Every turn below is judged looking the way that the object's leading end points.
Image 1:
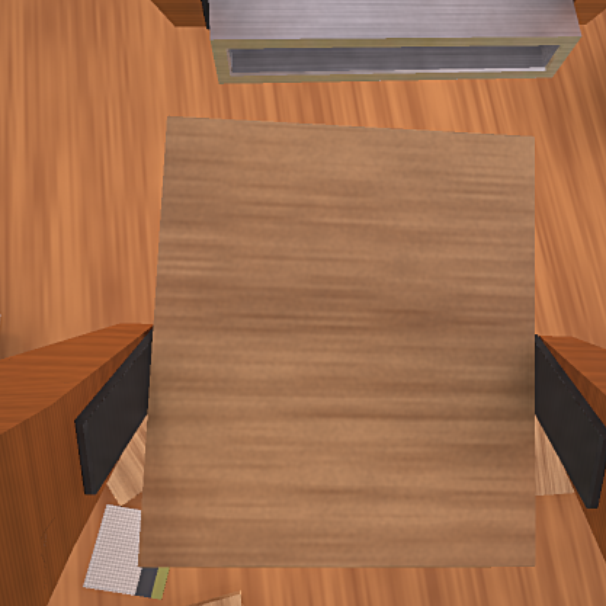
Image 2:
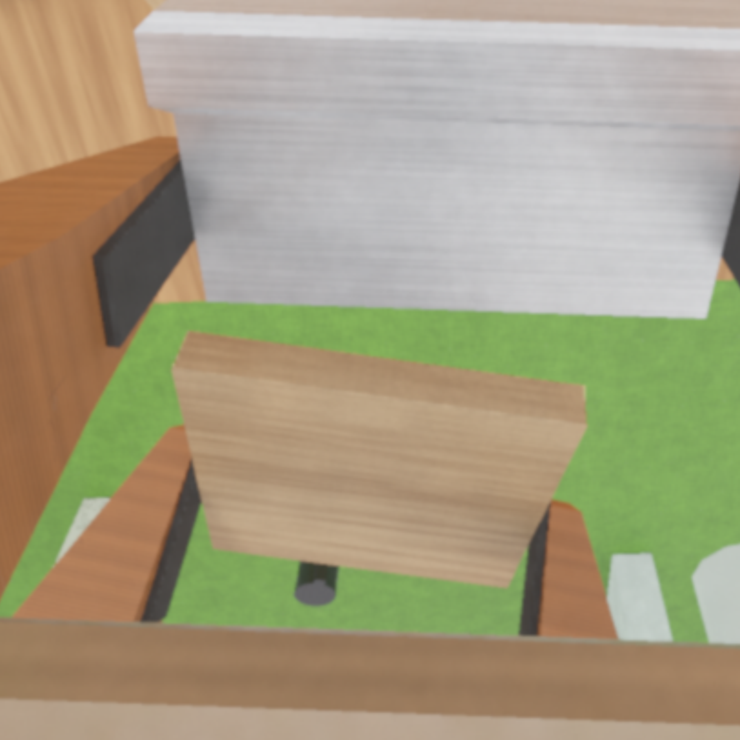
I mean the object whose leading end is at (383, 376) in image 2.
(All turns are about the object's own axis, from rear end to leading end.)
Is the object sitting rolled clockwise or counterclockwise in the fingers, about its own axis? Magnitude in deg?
Clockwise, 4°
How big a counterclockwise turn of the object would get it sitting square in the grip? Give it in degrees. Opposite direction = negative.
4
